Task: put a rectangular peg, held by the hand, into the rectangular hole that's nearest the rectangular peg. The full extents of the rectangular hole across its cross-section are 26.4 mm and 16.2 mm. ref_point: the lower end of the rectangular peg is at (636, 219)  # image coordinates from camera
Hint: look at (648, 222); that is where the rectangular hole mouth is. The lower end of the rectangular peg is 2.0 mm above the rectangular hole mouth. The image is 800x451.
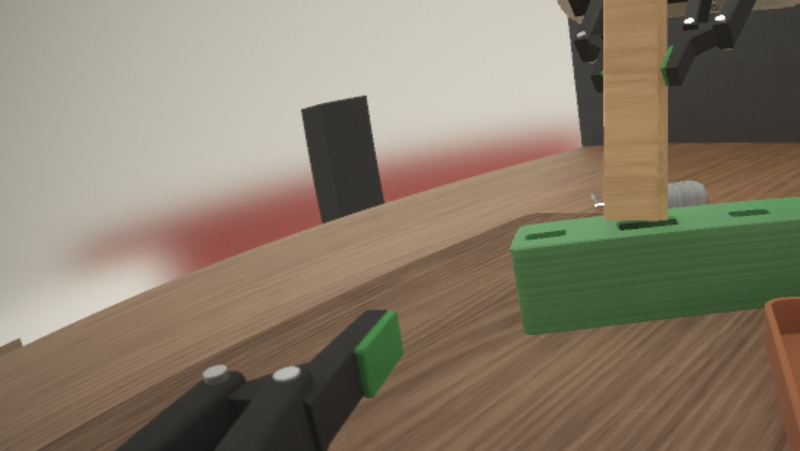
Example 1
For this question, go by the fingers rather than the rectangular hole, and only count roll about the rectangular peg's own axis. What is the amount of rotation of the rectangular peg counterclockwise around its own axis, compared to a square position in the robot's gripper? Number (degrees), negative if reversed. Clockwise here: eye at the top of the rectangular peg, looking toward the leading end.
0
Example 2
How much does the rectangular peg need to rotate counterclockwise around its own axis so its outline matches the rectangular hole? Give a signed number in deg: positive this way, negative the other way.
26
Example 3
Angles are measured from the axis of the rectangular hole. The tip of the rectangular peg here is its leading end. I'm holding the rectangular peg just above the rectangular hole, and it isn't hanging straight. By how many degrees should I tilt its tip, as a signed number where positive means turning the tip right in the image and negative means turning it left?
5°
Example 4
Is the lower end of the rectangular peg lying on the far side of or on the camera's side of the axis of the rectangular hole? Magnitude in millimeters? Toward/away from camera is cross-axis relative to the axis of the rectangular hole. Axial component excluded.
Can't tell exactly from this view: somewhere between 2.0 mm to the camera's side and 10.0 mm to the far side. A closer look or another angle would help.
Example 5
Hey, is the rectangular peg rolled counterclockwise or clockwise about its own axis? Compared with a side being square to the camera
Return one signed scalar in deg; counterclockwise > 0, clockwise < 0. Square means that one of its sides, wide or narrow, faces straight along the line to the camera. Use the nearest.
-22
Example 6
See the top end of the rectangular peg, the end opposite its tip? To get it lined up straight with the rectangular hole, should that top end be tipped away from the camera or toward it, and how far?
Toward the camera, 11 degrees.
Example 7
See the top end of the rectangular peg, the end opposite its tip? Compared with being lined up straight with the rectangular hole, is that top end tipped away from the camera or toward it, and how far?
Away from the camera, 11 degrees.
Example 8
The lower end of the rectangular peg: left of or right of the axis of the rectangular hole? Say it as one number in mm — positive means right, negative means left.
-5.3
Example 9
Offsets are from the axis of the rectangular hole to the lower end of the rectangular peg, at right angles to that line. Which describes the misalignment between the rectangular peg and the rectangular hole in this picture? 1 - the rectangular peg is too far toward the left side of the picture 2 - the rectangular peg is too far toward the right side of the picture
1
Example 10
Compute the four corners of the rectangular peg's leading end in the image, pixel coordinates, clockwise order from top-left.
(602, 220), (616, 219), (669, 219), (657, 220)
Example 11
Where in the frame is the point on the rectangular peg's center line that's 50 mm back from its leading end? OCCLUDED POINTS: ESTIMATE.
(635, 109)
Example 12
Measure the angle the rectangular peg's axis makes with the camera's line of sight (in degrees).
88 degrees
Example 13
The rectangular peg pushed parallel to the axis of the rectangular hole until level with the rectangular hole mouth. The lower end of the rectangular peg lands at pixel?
(636, 224)
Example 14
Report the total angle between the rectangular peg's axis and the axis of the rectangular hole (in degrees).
12 degrees
